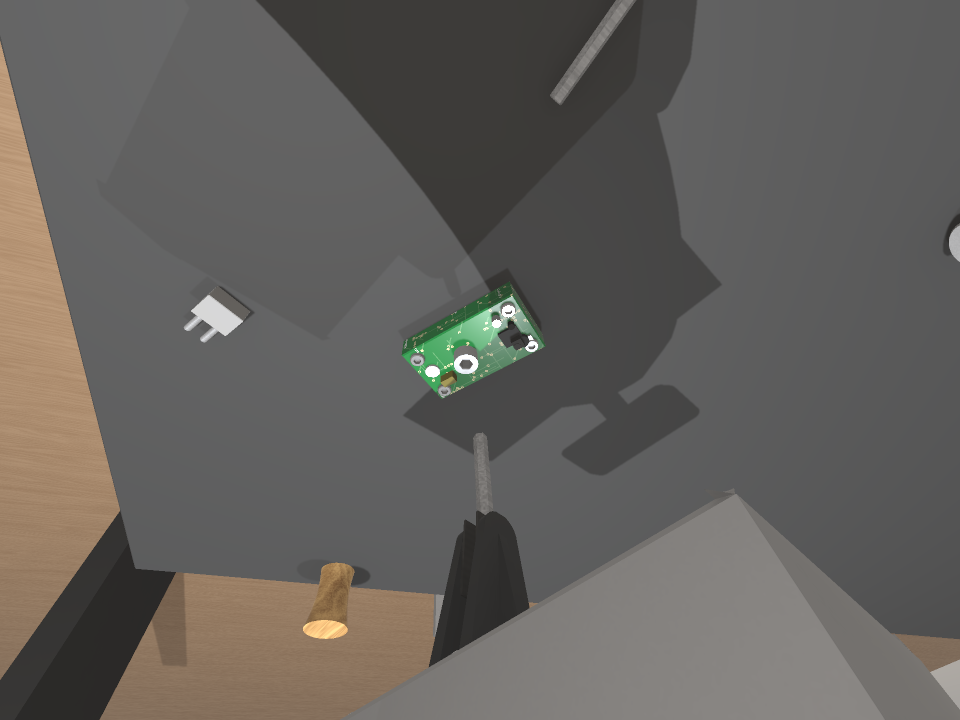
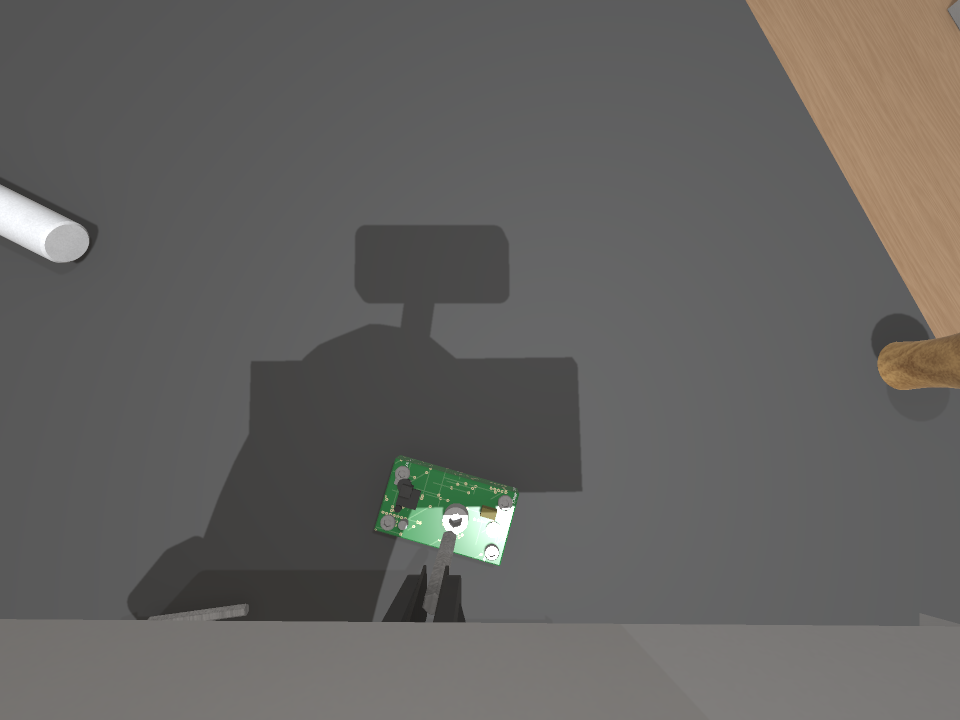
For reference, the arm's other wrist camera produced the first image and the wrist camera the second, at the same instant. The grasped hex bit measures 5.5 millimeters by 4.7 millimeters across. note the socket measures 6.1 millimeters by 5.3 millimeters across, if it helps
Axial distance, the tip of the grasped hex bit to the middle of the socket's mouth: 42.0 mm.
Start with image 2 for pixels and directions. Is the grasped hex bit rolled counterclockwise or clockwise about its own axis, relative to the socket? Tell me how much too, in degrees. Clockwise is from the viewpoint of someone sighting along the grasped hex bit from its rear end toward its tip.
Counterclockwise, 4 degrees

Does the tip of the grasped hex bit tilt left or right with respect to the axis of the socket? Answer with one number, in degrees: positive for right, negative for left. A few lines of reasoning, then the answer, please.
Tip at (449, 537)
30 mm back along its center line: (440, 575)
If it were straight, that would be at (442, 572)
The difference has a component of 1.3 px left
At about 3.53 px/mm, that's 1.3 / 3.53 = 0.4 mm
Its rear end leans asin(0.4 / 30) = 1° that way, so its tip points right
=> 1

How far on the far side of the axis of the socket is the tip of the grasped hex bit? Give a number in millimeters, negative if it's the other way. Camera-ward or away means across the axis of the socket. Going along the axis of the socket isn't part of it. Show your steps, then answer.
Image 2: tip at (449, 537), socket at (455, 520)
Image 1: tip at (480, 436), socket at (466, 364)
Let g be the gap along the axis, d the offset away from image 2's camera, and s the offset to the right in image 2
s ≈ -0.9 mm
In image 2 it looks 5.9 mm out along the axis: 0.27 g + 0.96 d + 0.01 s = 5.9
In image 1 it looks 28.9 mm out along the axis: 0.61 g - 0.66 d + 0.45 s = 28.9
Solving: g = 41.9 mm, d = -5.6 mm
=> -5.6

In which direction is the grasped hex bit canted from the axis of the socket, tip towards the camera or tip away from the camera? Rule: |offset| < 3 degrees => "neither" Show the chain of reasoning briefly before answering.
If it were straight, the grasped hex bit would be seen about 18° from end-on
It's seen about 20° from end-on
Its rear end leans 20 - 18 = 2° away from the camera, so its tip points towards the camera
=> neither
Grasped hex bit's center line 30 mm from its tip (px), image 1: (484, 500)
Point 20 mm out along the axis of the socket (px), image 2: (452, 534)
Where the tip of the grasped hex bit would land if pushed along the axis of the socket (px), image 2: (456, 506)
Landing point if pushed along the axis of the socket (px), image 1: (474, 371)

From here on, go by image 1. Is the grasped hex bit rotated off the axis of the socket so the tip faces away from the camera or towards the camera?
Away

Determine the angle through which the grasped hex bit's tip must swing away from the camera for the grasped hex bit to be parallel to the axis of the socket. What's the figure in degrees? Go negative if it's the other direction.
-2
